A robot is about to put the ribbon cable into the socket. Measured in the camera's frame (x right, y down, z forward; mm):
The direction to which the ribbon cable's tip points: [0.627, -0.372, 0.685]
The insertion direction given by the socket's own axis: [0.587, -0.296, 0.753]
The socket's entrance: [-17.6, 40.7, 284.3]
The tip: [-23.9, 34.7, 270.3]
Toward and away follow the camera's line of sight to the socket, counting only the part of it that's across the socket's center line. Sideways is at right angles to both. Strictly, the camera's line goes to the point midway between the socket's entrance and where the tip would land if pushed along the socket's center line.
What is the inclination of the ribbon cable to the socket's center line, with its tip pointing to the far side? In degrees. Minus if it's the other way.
-5.9
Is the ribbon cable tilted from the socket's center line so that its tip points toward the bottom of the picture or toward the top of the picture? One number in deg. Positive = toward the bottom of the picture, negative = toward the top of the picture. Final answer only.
-2.2
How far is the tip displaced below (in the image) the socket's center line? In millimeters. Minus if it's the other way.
-7.4
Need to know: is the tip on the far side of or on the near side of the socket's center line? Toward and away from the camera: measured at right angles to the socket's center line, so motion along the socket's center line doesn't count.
near side
